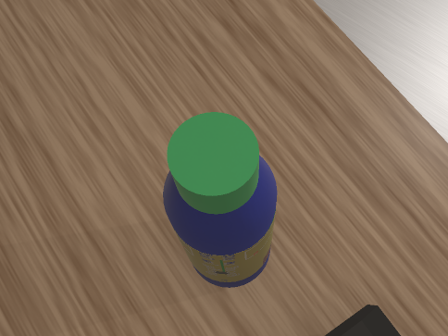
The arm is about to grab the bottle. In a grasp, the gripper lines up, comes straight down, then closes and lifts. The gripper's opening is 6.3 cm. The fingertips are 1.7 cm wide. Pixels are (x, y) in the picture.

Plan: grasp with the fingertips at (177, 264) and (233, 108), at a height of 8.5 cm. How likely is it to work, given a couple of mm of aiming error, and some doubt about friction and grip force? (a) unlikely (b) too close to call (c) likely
c
